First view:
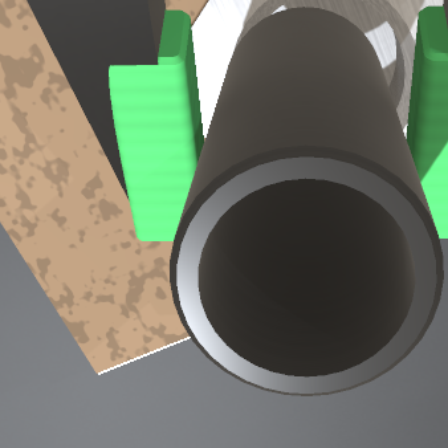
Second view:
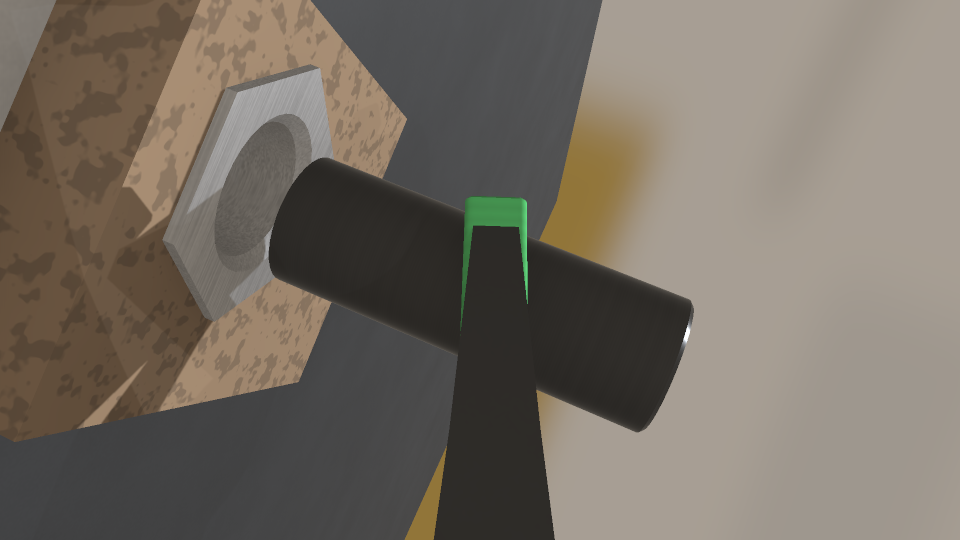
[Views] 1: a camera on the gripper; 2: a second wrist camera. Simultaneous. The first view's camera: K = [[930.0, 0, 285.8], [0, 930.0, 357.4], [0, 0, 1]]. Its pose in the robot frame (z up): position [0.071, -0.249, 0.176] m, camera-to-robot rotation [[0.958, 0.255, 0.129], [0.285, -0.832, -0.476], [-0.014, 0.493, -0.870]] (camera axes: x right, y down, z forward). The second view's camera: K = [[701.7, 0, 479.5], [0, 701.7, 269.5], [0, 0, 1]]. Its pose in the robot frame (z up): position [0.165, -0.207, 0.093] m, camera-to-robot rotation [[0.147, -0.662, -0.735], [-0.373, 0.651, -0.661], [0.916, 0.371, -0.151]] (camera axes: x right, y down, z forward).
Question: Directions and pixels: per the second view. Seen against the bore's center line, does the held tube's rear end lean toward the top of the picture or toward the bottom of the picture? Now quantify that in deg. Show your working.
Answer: Tip at (306, 219)
50 mm back along its center line: (588, 335)
If it were straight, that would be at (588, 335)
The difference has a component of 0.0 px toward the top of the picture
At about 6.43 px/mm, that's 0.0 / 6.43 = 0.0 mm
Its rear end leans asin(0.0 / 50) = 0° that way
Answer: 0°
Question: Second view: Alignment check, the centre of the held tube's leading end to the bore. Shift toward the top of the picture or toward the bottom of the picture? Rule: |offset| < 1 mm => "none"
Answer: Up
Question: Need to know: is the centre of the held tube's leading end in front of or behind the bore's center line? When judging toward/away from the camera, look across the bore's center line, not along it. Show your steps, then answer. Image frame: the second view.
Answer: The second view: tip at (306, 219), bore at (267, 194)
The first view: tip at (304, 90), bore at (324, 80)
Let g be the gap along the axis, d the offset away from the second view's camera, and s the offset downward in the second view
s ≈ 1.4 mm
In the second view it looks 7.2 mm out along the axis: 0.9 g + 0.45 d = 7.2
In the first view it looks -2.9 mm across the axis (right is positive): -0.95 d - 0.3 s = -2.9
Solving: g = 6.7 mm, d = 2.6 mm
Answer: Behind
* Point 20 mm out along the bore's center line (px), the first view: (328, 118)
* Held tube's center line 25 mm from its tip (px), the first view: (304, 143)
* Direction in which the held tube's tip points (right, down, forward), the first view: [0.01, -0.49, 0.87]
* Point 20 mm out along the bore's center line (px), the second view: (376, 238)
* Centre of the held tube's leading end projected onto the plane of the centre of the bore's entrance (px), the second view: (270, 205)
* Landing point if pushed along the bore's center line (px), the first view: (304, 79)
